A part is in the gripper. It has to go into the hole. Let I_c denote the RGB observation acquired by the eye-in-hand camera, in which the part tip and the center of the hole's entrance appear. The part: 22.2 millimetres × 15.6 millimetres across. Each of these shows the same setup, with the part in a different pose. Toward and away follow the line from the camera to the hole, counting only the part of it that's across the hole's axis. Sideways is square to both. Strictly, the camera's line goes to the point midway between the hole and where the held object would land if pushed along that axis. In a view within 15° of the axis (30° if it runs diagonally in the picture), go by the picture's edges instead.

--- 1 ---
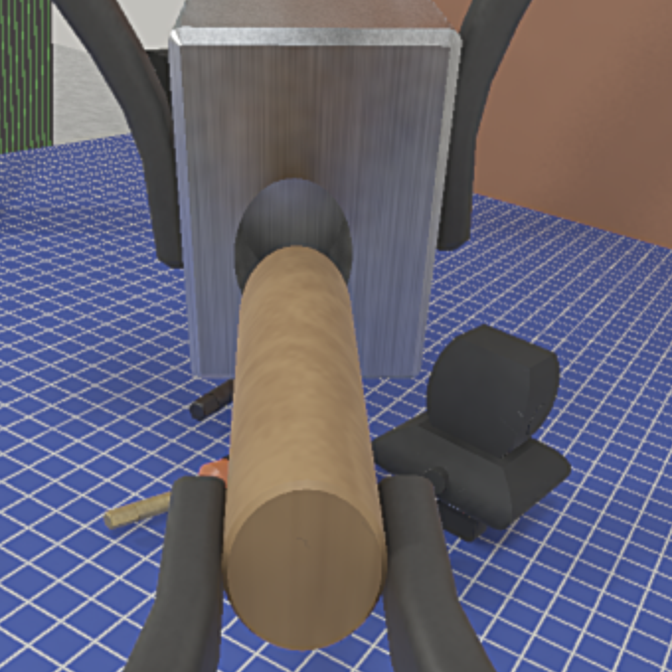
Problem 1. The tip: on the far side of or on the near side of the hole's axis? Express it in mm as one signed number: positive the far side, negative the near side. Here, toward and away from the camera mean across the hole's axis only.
0
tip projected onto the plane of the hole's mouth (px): (293, 259)
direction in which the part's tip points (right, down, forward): [-0.01, -0.63, 0.77]

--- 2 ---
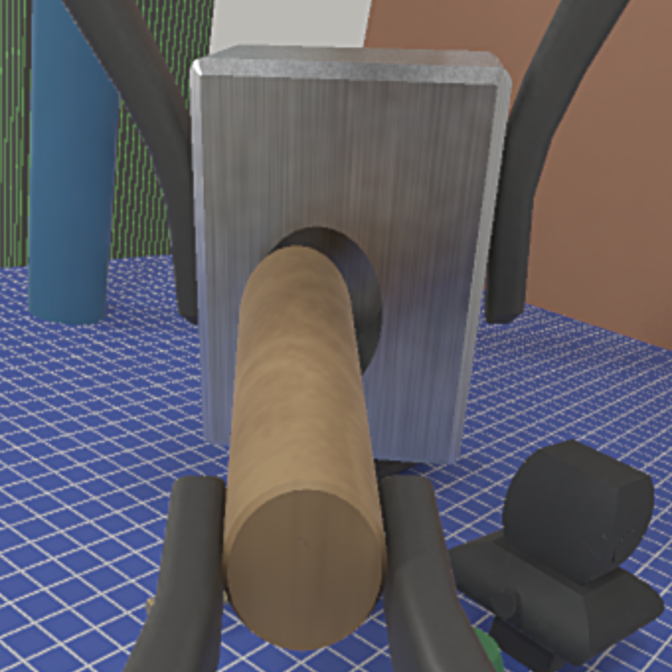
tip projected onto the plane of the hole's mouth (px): (297, 314)
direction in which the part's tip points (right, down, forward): [-0.01, -0.63, 0.77]

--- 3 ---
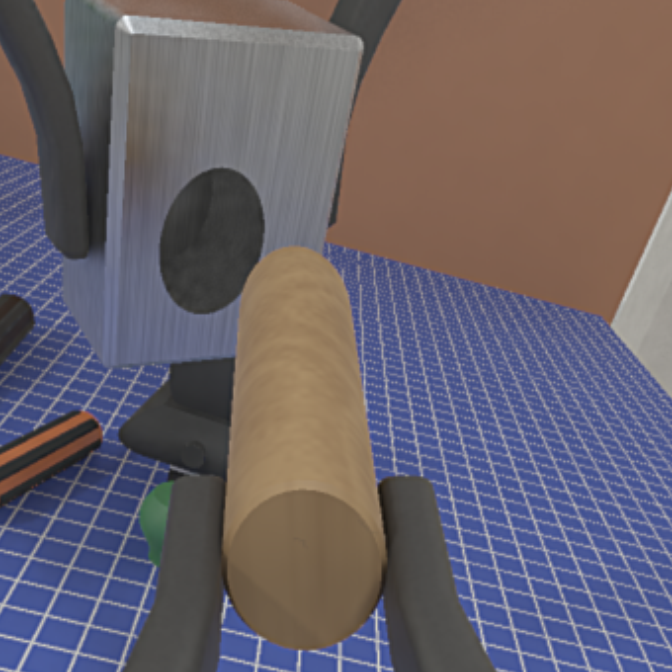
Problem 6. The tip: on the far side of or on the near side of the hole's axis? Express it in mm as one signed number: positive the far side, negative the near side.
-2
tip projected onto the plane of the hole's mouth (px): (209, 231)
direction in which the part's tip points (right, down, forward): [-0.01, -0.63, 0.77]

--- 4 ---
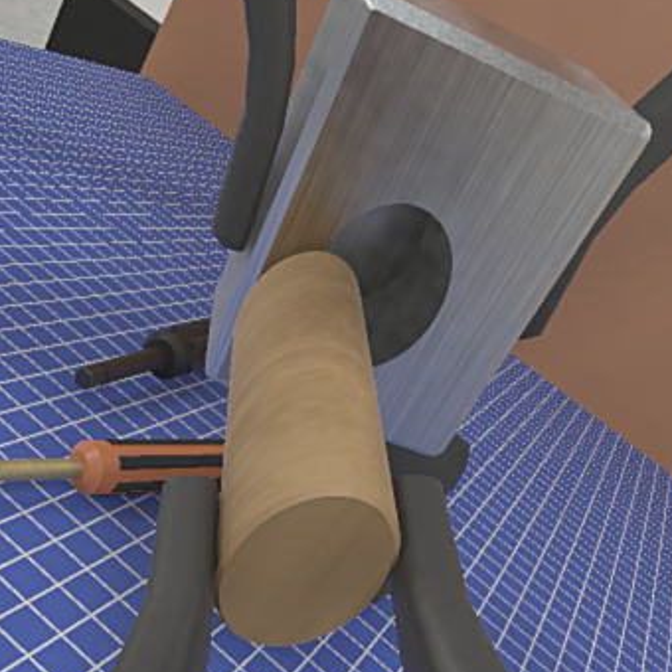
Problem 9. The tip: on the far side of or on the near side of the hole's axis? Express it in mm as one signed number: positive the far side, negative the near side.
2
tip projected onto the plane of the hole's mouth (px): (295, 319)
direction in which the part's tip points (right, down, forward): [-0.01, -0.63, 0.77]

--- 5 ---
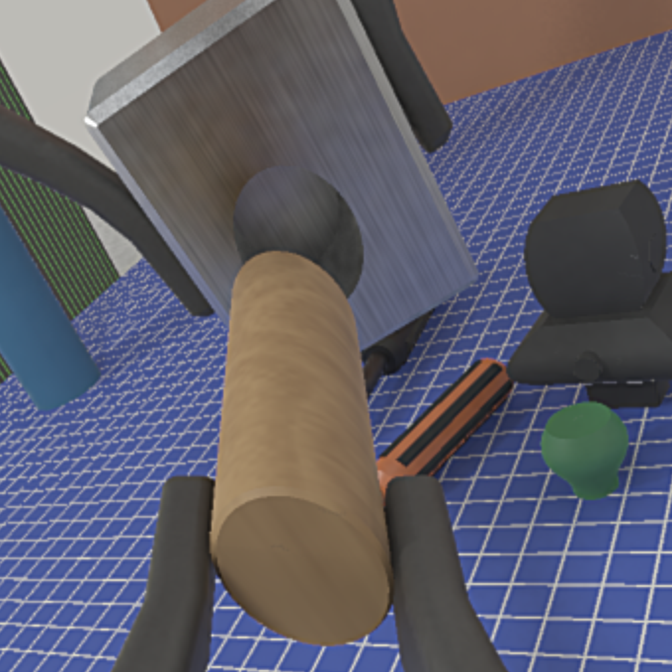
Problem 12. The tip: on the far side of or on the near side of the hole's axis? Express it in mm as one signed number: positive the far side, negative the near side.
2
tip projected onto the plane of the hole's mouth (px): (277, 266)
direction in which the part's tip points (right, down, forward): [-0.01, -0.63, 0.77]

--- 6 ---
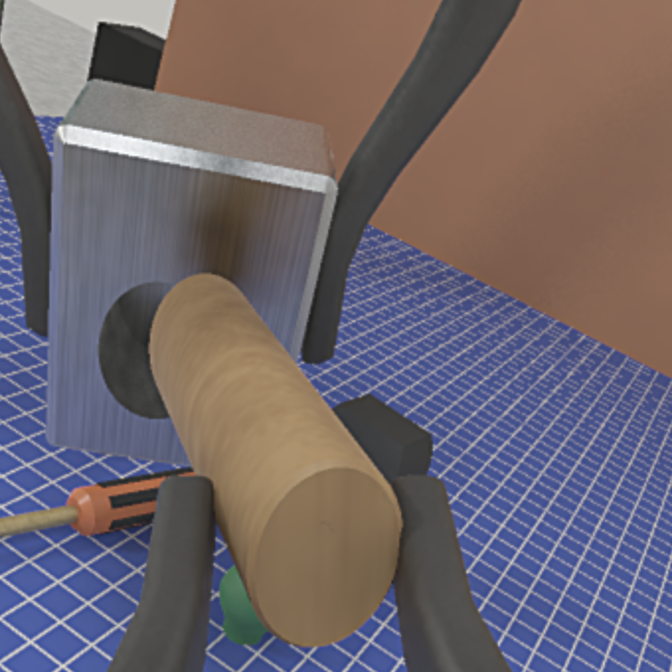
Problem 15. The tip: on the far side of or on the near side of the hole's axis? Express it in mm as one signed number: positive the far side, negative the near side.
-11
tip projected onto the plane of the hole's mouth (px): (210, 300)
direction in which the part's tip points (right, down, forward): [-0.30, -0.53, 0.79]

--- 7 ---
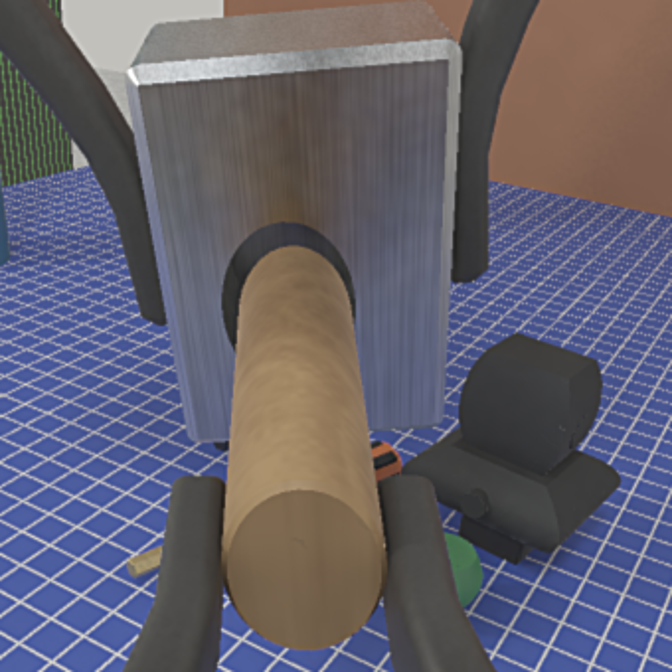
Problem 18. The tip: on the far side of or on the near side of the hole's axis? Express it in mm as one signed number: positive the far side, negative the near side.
1
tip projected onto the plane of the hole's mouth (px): (295, 316)
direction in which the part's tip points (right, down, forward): [-0.01, -0.63, 0.77]
